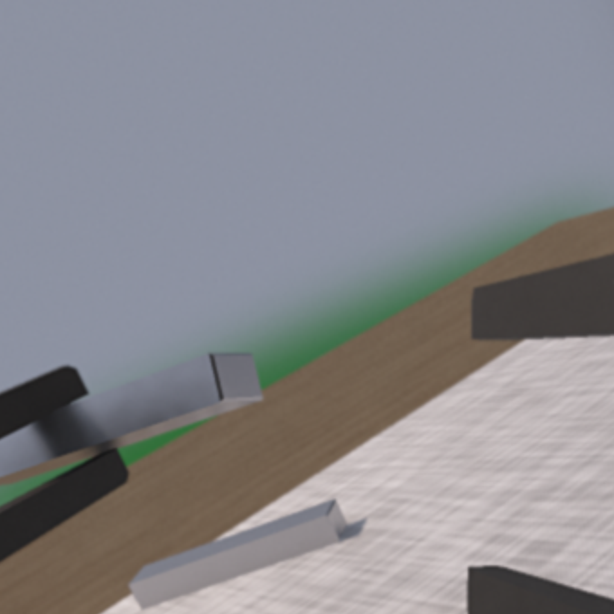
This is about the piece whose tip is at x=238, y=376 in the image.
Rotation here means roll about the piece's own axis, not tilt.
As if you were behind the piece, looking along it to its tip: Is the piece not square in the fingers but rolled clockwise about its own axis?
No
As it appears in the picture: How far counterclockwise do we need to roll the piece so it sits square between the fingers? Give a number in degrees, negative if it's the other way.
21
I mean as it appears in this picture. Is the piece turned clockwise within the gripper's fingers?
Yes
